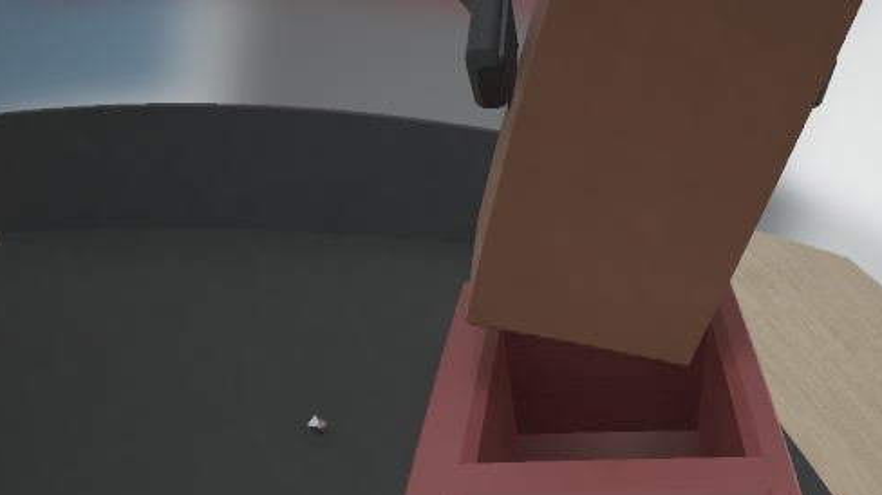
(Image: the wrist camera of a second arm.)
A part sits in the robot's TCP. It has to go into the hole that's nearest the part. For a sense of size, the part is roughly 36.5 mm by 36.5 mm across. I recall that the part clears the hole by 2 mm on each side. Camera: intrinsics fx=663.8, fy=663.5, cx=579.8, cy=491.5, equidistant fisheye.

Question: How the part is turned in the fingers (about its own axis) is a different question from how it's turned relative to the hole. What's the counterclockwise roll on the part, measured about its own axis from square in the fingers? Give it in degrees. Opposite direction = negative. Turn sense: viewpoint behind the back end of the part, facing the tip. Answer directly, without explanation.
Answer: +5

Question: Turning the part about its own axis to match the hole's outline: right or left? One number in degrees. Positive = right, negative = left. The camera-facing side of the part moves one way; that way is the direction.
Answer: -5

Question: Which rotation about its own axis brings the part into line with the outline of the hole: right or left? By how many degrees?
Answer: 5° left

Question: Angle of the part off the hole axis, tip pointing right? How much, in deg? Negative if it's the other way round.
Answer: -19

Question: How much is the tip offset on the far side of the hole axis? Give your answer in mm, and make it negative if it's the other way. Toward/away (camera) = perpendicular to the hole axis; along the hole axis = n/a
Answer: +13.6

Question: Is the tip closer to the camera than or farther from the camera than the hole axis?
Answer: farther

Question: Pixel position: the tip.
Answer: [572, 288]

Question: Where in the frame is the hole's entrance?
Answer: [608, 368]

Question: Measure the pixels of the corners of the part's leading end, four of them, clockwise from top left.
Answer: [480, 226], [648, 263], [680, 365], [470, 324]

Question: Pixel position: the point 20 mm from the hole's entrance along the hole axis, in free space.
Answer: [606, 262]

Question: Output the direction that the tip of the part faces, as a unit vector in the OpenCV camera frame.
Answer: [-0.28, 0.65, 0.70]

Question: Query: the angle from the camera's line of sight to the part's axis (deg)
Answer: 61

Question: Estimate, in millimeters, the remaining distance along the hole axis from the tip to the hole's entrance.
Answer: 8.2 mm

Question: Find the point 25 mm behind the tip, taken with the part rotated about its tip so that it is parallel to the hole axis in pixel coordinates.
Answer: [565, 155]

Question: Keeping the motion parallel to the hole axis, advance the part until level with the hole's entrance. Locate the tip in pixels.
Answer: [574, 326]
